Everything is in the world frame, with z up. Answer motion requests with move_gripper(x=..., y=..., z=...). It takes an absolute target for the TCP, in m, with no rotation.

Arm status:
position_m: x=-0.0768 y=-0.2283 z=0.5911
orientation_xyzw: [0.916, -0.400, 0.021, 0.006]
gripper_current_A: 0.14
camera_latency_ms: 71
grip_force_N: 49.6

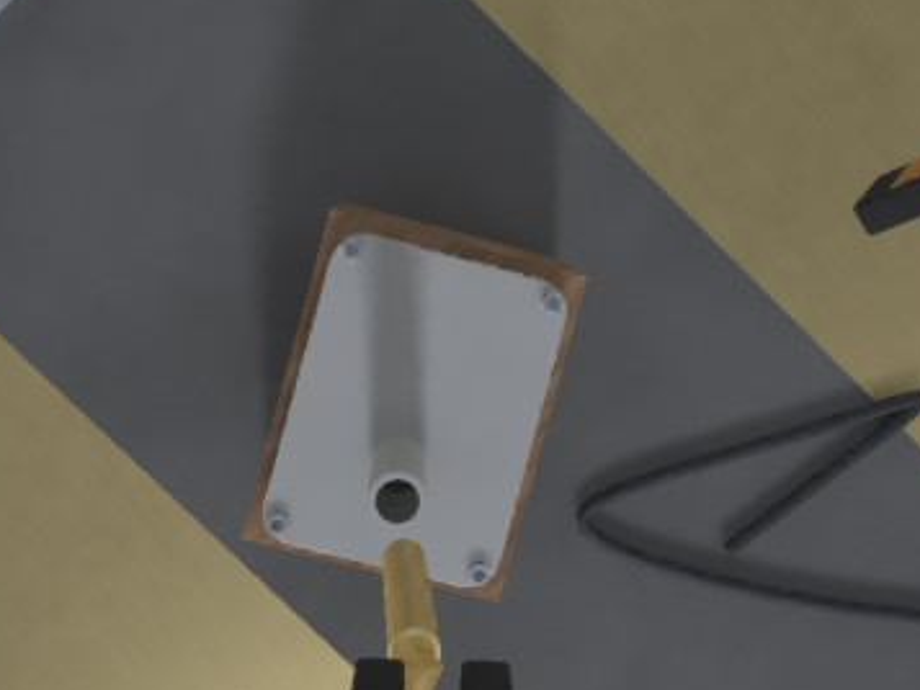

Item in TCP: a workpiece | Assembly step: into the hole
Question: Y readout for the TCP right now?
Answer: -0.2283
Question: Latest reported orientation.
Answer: [0.916, -0.400, 0.021, 0.006]
